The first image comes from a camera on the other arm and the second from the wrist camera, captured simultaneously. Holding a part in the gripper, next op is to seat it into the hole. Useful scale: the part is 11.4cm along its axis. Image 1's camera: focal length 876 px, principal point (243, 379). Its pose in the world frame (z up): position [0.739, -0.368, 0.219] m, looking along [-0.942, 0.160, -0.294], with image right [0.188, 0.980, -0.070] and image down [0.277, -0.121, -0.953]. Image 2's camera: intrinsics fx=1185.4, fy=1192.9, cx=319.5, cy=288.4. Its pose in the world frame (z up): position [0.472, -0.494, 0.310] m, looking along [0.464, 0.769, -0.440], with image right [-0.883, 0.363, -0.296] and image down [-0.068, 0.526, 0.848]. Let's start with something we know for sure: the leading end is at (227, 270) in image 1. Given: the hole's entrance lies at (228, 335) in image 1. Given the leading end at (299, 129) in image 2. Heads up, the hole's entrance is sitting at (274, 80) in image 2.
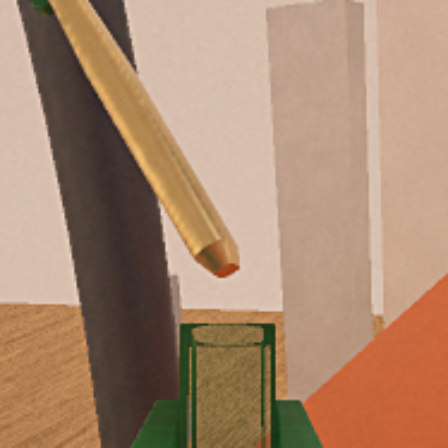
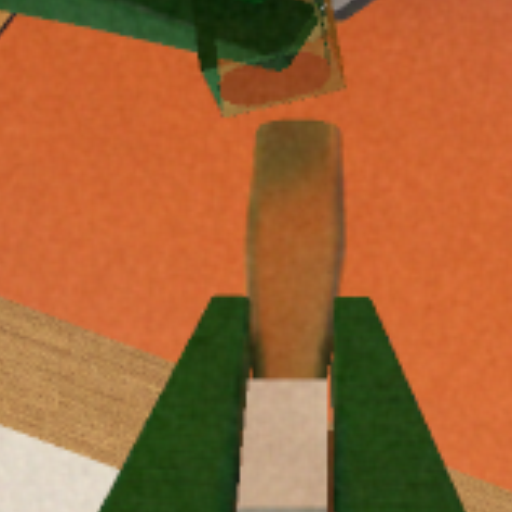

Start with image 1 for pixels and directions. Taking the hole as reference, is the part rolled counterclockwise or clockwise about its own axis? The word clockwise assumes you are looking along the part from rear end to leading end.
clockwise

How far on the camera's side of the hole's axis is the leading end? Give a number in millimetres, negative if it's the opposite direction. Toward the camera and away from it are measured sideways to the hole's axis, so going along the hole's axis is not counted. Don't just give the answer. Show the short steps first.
Image 1: leading end at (227, 270), hole at (228, 335)
Image 2: leading end at (299, 129), hole at (274, 80)
Let g be the gap along the axis, d the offset away from image 1's camera, and s the offset to the right in image 1
s ≈ -0.3 mm
In image 1 it looks 12.0 mm out along the axis: 0.98 g - 0.17 d = 12.0
In image 2 it looks 3.2 mm across the axis (right is positive): 0.98 d + 0.18 s = 3.2
Solving: g = 12.8 mm, d = 3.3 mm
Answer: -3.3

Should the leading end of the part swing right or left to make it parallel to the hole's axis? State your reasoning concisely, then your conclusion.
Leading end at (227, 270)
50 mm back along its center line: (98, 50)
If it were straight, that would be at (227, 18)
The difference has a component of 129.2 px left
At about 5.19 px/mm, that's 129.2 / 5.19 = 24.9 mm
Its rear end leans asin(24.9 / 50) = 30° that way, so its leading end points right
Answer: left
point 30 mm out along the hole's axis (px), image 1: (229, 175)
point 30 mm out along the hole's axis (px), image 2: (292, 213)
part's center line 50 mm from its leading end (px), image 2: (294, 273)
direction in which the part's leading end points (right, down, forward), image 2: [0.00, -0.54, 0.84]
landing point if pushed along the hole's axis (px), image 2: (291, 75)
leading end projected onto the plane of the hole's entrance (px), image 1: (226, 338)
